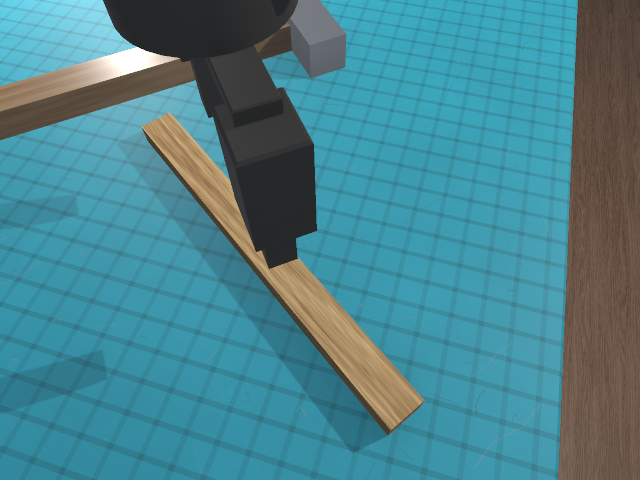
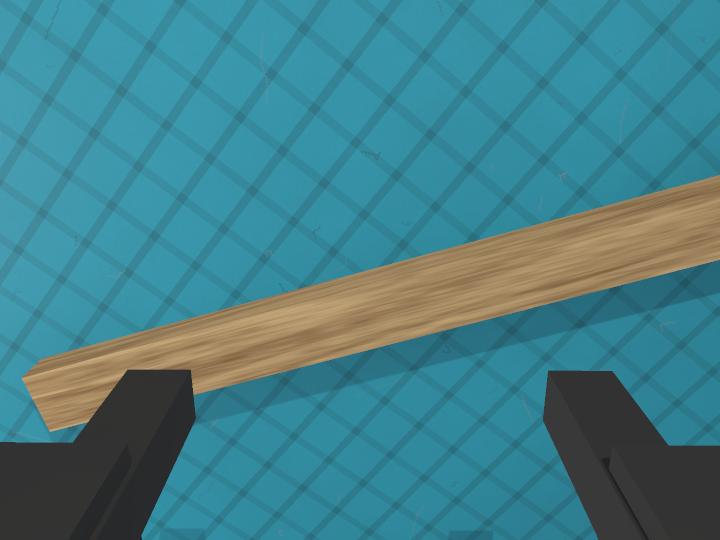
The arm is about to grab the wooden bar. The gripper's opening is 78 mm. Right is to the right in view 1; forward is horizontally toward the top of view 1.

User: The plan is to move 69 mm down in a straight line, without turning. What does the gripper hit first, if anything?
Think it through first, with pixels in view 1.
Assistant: Path of the gripper's tip: [244, 170] to [261, 248]
Height above the table: 63 mm to -6 mm
After 50 mm, a finger hits the wooden bar at [302, 308].
Answer: The wooden bar
